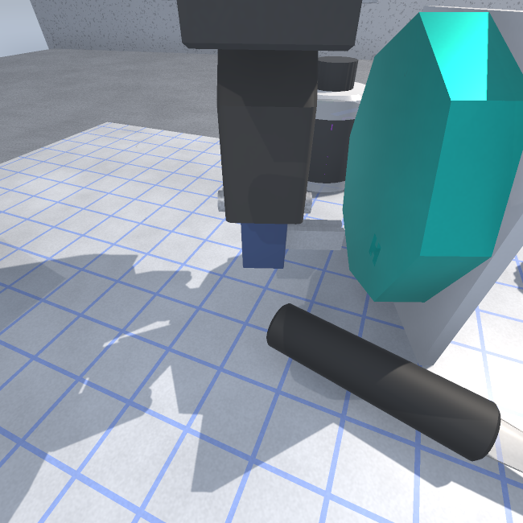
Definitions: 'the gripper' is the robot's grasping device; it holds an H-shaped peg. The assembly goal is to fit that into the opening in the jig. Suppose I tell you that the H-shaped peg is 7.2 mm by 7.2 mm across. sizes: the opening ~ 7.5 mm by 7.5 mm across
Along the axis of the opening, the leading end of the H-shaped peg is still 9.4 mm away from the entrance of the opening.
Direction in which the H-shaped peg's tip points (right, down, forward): [1.00, 0.02, -0.01]
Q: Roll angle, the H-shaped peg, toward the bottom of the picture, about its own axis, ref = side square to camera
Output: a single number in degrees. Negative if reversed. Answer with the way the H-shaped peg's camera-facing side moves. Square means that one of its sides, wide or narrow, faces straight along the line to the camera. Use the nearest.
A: 33
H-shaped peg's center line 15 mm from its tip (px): (295, 234)
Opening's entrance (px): (374, 249)
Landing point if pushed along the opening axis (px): (369, 235)
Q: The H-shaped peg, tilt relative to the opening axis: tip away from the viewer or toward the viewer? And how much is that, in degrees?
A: 0°
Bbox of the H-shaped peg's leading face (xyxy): [337, 221, 345, 248]
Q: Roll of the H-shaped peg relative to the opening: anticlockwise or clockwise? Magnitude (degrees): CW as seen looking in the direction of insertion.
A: Anticlockwise, 2°
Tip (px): (340, 235)
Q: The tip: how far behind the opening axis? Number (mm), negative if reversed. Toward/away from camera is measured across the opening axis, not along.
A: 5.5
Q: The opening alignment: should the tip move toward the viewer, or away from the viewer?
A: Toward
